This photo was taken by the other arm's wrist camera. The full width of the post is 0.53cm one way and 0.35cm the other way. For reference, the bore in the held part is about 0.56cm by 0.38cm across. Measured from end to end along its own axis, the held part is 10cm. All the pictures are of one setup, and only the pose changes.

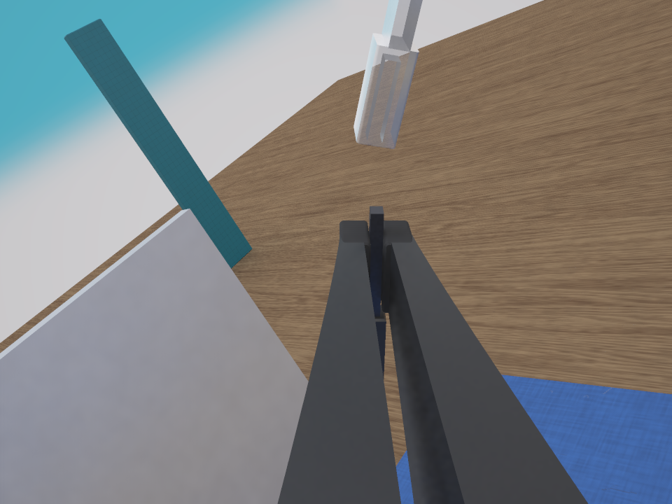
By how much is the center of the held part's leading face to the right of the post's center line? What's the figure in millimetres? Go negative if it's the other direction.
-1

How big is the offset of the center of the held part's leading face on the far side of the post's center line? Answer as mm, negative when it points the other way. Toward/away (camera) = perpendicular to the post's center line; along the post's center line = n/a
-1

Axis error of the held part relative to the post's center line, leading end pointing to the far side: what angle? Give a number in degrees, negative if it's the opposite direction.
5

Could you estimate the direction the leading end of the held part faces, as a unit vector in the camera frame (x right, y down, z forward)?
[-0.18, 0.83, 0.52]

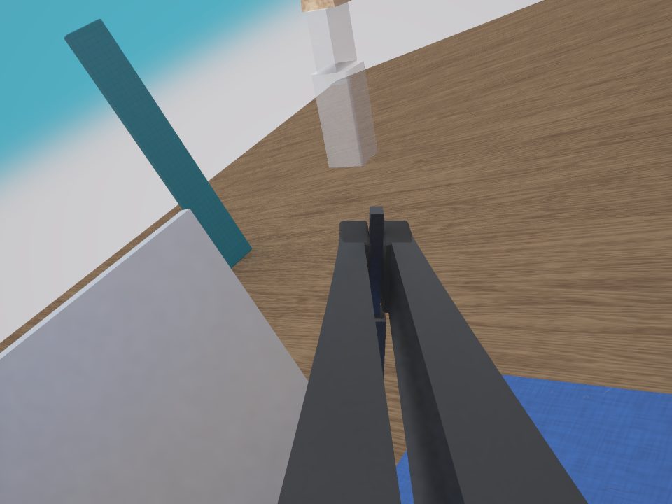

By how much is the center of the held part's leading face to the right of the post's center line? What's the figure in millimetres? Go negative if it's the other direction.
-6

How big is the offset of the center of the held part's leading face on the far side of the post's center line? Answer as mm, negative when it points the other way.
1

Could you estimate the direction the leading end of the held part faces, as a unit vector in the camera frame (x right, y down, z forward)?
[0.18, 0.88, 0.43]

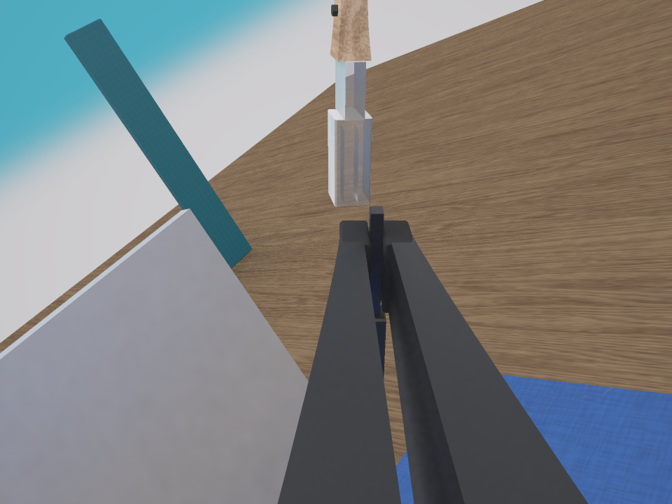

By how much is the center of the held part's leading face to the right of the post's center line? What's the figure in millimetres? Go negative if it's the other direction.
-8

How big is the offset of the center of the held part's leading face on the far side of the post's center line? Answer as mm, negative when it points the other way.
6

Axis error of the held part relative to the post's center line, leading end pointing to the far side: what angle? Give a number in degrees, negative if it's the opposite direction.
0

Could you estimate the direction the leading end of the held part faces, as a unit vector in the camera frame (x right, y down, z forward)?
[0.00, 0.89, 0.45]
